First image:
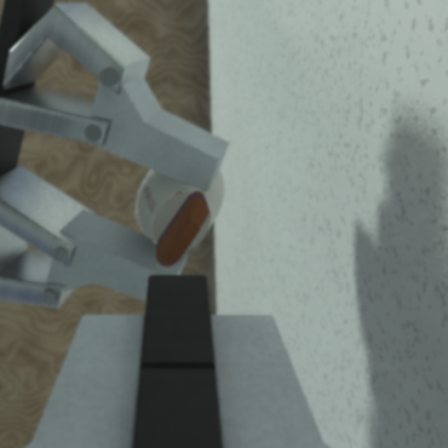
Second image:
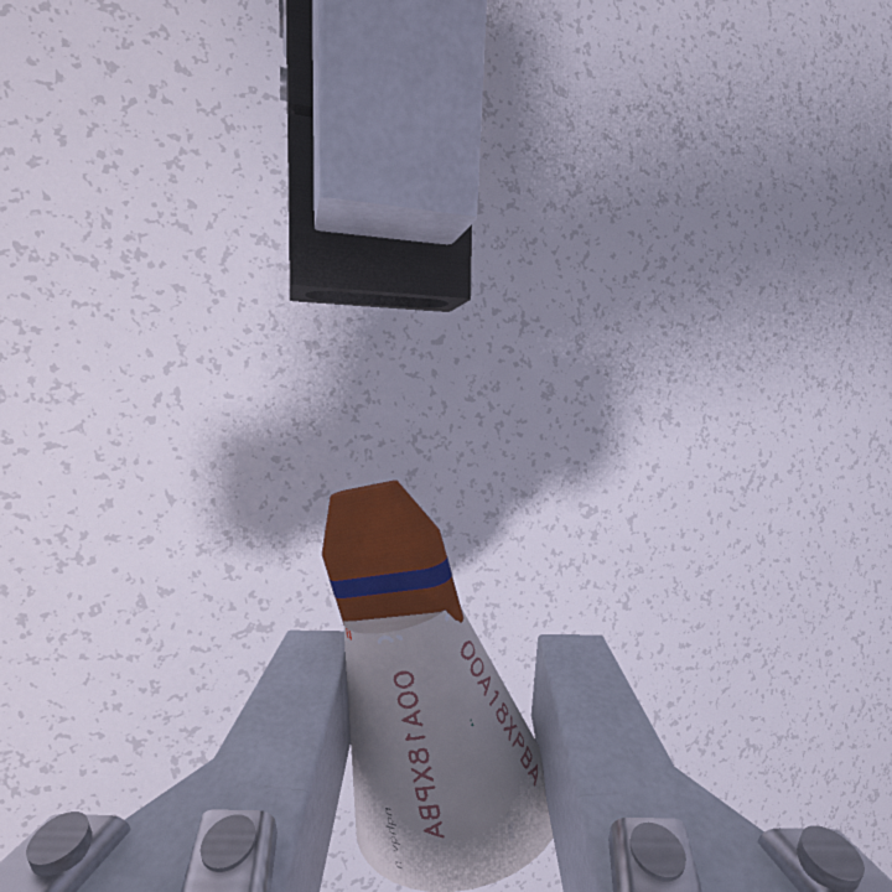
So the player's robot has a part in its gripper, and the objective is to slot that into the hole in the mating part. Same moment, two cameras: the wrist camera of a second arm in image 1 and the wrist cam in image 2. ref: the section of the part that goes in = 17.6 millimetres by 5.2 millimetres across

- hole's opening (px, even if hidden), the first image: (177,330)
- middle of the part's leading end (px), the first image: (183,242)
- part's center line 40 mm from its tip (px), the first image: (180,205)
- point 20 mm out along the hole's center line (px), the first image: (177,262)
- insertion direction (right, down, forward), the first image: [0.00, 0.35, -0.94]
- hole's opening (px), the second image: (379,300)
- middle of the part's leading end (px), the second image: (363,488)
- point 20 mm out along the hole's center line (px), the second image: (378,455)
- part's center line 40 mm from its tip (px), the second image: (440,749)
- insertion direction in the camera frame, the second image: [0.01, -1.00, -0.08]
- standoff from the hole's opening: 24.4 mm
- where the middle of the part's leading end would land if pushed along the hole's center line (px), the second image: (363,300)
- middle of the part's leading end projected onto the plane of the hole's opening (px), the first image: (184,321)
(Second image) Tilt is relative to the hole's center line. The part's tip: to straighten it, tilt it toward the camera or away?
Away, by 2°.
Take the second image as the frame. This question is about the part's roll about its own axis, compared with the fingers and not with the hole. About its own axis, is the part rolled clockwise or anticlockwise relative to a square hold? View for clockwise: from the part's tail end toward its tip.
anticlockwise
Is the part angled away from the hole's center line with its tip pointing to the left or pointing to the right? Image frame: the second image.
left
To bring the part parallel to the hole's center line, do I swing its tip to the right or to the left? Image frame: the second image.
right
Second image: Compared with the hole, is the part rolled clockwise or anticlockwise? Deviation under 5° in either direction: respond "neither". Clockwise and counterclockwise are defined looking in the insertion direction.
anticlockwise
